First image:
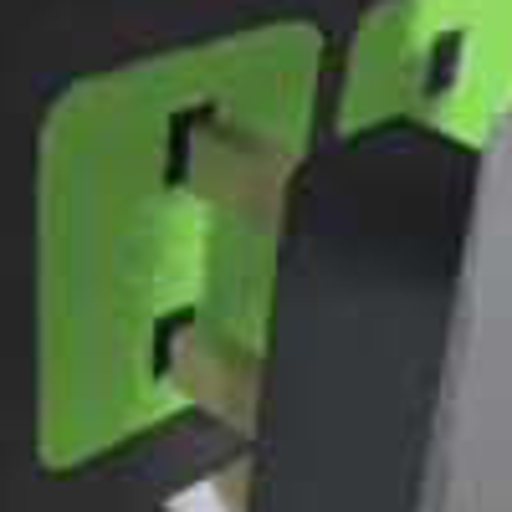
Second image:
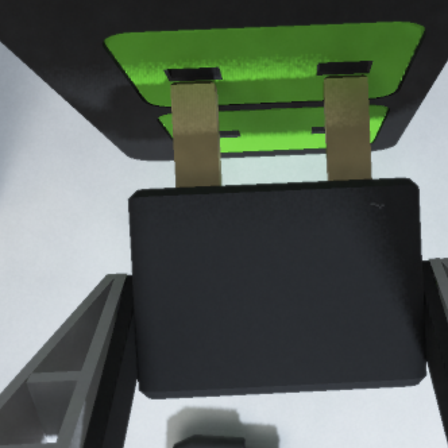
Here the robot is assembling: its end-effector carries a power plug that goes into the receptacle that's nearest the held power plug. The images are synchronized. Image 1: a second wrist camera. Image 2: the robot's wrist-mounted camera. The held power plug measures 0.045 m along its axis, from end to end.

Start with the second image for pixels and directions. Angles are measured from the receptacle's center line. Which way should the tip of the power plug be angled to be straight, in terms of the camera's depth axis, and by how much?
Away from the camera, 3°

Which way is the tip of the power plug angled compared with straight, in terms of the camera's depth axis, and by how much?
Toward the camera, 3°
